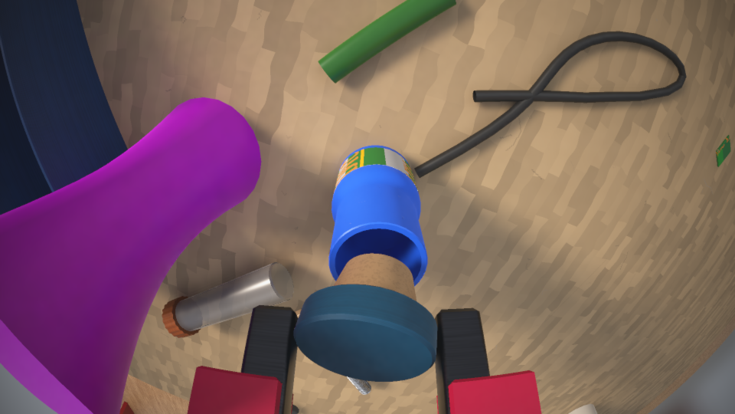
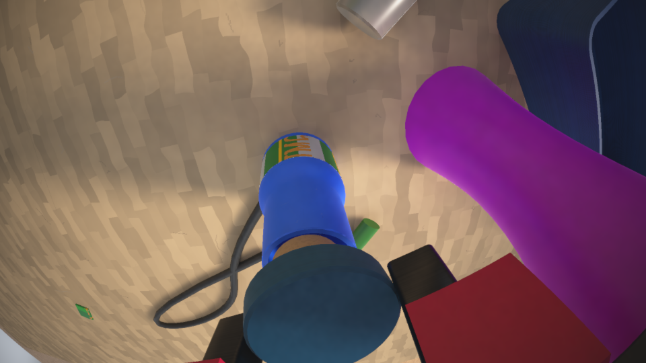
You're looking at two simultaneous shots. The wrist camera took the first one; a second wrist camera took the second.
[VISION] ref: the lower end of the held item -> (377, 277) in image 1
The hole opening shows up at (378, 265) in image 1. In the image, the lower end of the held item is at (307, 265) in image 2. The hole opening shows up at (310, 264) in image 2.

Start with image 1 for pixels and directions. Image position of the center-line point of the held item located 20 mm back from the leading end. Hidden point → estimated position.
(368, 327)

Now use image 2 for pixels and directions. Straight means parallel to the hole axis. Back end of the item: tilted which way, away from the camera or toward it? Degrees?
Toward the camera, 12°

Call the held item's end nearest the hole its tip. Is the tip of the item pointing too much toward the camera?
No

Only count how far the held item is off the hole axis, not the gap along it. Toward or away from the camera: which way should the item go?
Away from the camera

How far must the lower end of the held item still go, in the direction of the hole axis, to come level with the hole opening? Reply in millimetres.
3 mm

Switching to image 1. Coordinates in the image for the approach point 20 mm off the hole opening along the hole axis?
(379, 307)

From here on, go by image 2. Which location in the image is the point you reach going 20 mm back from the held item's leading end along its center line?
(318, 305)

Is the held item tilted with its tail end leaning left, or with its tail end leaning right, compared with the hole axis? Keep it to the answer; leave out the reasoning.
Right

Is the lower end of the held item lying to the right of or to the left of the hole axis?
Left

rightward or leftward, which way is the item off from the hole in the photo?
leftward

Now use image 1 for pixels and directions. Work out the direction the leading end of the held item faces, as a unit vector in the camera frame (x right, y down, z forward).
[0.17, -0.60, 0.78]

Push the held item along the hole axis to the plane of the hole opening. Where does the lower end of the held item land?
(377, 272)

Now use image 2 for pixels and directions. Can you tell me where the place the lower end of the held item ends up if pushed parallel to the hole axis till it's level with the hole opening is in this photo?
(306, 258)

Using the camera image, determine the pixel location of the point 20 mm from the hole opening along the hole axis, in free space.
(317, 311)
